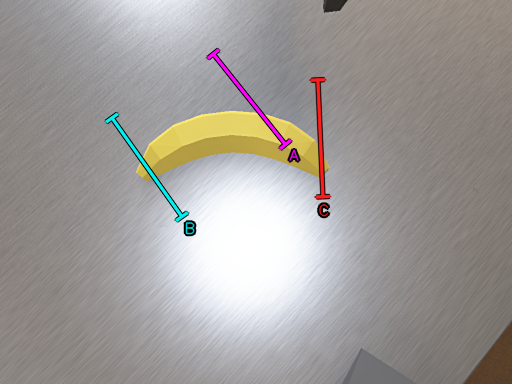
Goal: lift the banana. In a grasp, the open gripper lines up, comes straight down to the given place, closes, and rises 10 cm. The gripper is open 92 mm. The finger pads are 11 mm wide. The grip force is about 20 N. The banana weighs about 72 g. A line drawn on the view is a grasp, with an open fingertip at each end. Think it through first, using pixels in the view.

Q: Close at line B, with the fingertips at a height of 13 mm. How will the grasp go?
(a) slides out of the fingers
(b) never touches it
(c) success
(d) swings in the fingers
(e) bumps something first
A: Open fingertips: (111, 117) and (181, 216)
Way in: clear.
The fingers overlap it by 6 mm from their tips.
They meet a corner or a slope.
That's too steep for friction to hold.
Answer: a
